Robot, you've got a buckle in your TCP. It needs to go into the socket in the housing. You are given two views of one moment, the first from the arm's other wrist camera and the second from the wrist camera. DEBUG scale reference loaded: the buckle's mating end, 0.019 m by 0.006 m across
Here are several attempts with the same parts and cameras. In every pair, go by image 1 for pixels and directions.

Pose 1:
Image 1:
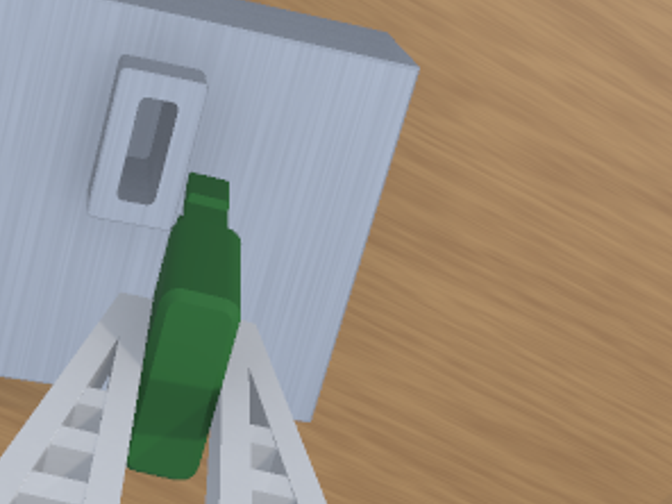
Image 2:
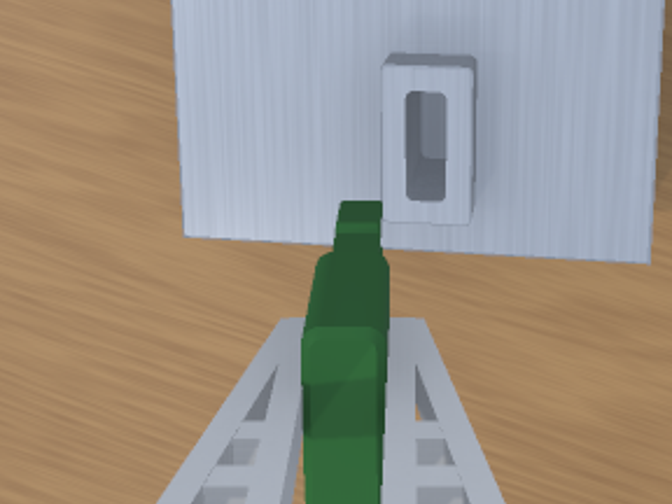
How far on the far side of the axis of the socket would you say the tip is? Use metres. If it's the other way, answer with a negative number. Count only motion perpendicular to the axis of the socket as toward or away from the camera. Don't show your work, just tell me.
-0.0018

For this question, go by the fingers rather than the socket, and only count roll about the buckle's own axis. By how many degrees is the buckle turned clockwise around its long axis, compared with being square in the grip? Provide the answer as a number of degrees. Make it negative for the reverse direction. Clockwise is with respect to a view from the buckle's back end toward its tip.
0

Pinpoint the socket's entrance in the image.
(147, 152)

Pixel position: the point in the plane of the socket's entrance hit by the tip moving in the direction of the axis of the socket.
(177, 137)

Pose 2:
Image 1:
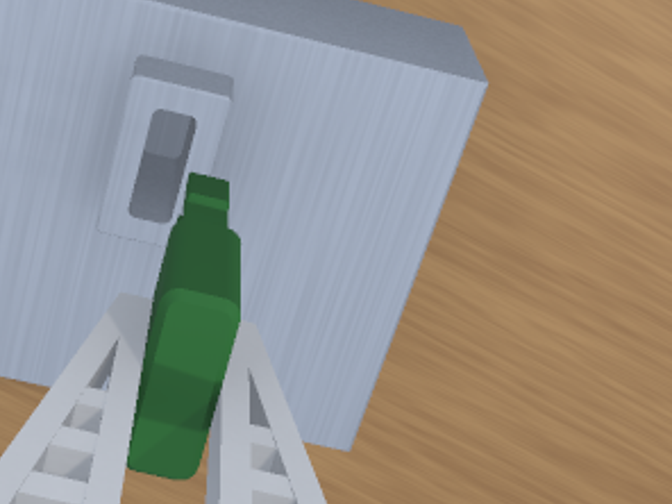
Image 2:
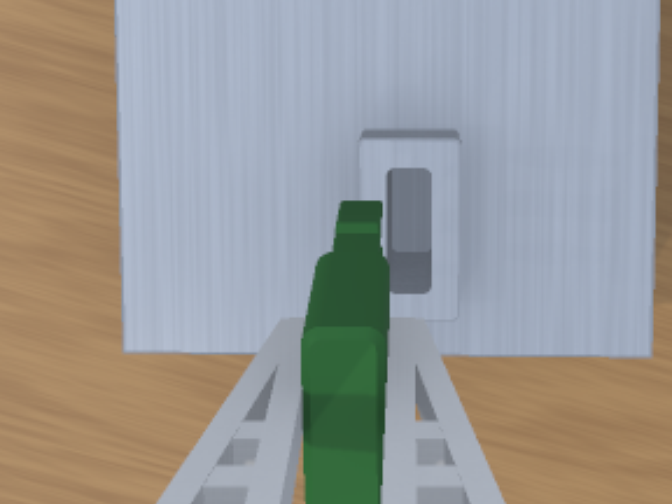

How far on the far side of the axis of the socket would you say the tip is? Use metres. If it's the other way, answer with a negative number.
0.0011

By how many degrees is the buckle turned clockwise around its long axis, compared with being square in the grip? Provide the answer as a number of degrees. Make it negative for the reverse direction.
0

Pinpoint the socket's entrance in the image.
(162, 167)

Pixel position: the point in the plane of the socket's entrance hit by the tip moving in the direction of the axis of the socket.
(200, 179)

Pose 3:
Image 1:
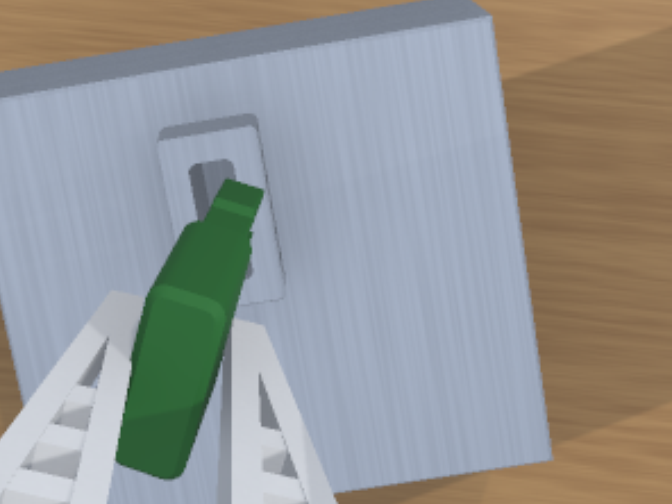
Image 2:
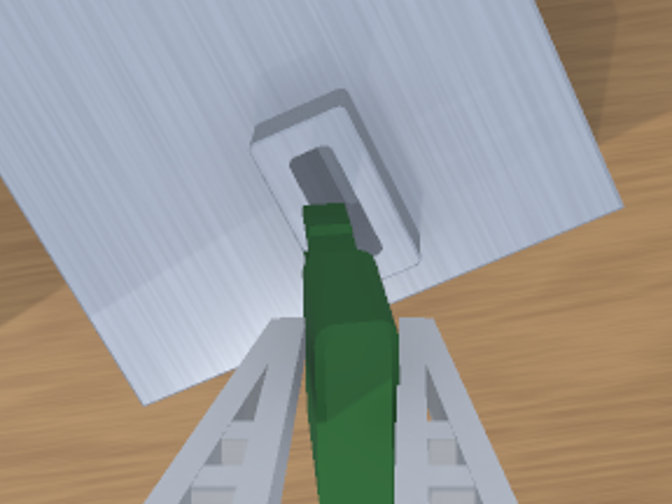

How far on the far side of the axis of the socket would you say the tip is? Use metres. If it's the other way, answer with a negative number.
-0.0023

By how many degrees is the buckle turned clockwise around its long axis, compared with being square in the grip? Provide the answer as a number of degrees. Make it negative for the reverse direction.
0

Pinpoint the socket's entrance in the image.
(221, 222)

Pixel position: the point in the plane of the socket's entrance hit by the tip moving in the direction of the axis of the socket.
(232, 209)
